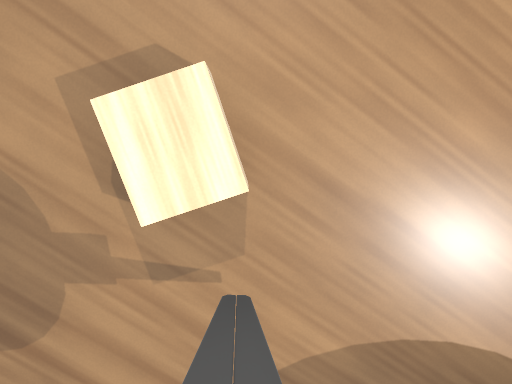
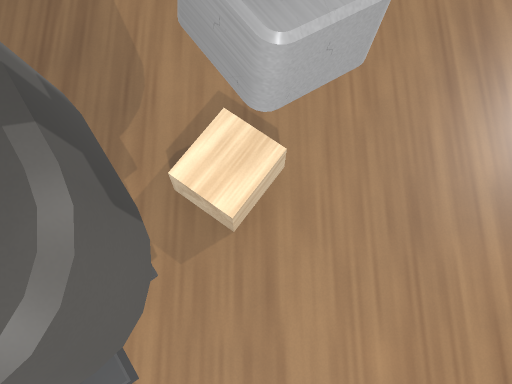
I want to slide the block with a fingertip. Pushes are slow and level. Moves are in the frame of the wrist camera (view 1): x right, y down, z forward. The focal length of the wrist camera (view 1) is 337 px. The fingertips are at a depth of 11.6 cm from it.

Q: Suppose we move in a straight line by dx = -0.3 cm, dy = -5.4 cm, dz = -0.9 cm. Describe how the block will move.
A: It slides, and turns counterclockwise by about 30° (seen from above).

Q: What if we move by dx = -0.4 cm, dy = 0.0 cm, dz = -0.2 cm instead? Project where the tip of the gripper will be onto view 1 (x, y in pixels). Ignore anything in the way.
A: (222, 301)

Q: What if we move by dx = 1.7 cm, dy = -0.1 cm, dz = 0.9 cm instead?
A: (283, 288)

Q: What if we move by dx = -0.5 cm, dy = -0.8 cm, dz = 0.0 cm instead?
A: (222, 276)
